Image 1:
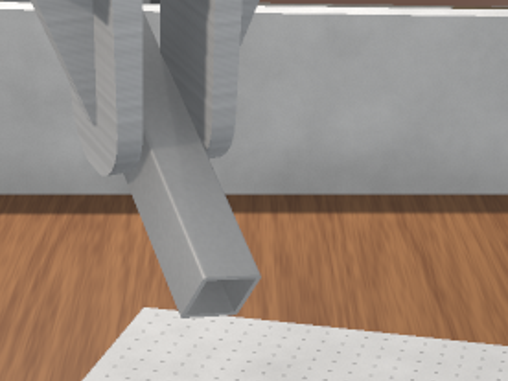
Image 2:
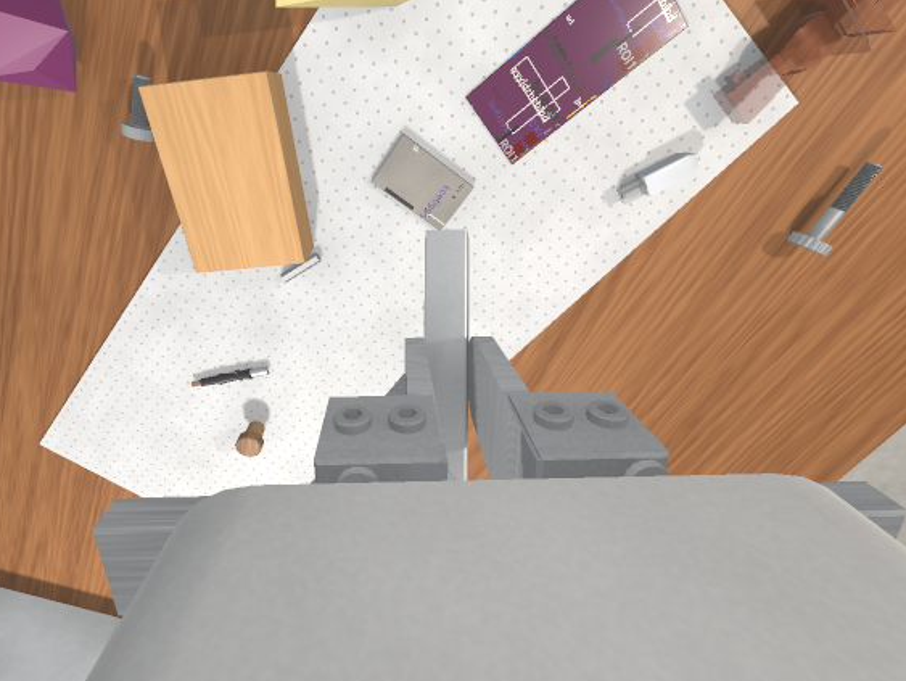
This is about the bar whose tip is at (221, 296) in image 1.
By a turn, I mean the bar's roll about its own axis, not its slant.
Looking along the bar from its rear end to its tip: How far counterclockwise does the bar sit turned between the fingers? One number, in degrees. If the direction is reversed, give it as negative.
12
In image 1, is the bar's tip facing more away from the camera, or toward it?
Toward
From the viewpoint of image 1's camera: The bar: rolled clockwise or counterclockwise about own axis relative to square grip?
Clockwise
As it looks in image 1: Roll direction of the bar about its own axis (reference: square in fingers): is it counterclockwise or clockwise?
Clockwise
